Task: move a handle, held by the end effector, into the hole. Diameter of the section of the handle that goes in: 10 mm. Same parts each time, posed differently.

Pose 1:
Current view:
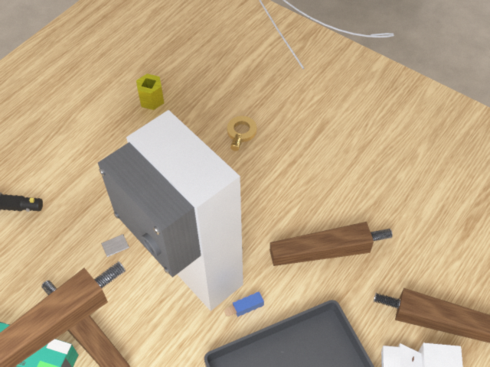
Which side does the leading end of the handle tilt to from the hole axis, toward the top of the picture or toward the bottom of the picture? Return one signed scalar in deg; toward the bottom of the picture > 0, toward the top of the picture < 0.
0.0
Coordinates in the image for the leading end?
(122, 266)
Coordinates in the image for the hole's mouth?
(148, 246)
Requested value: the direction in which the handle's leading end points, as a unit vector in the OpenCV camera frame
[0.75, -0.55, 0.36]

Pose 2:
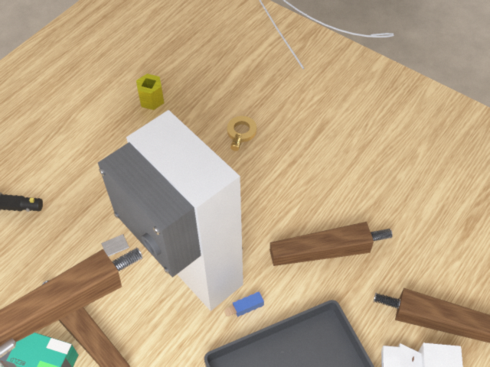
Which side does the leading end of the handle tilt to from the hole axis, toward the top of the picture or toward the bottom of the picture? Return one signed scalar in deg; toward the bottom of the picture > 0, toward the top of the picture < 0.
7.0
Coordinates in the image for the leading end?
(139, 252)
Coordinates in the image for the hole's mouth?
(148, 246)
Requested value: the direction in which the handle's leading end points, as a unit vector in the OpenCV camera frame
[0.81, -0.44, 0.38]

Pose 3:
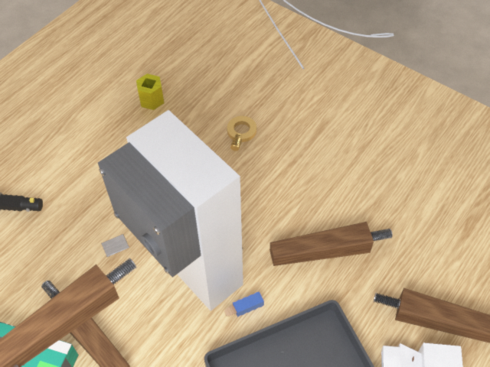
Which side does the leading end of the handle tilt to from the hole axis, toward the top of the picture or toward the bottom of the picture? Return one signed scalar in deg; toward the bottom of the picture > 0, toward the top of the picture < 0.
0.0
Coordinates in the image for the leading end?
(133, 262)
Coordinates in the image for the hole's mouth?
(148, 246)
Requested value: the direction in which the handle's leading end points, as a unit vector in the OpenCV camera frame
[0.75, -0.55, 0.36]

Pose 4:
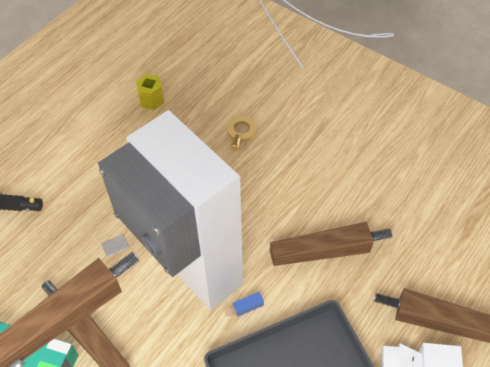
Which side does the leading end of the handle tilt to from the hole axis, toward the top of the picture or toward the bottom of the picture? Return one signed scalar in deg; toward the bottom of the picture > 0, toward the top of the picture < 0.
0.0
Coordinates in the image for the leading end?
(135, 256)
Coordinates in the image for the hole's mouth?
(148, 246)
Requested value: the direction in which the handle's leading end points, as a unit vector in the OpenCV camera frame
[0.75, -0.55, 0.36]
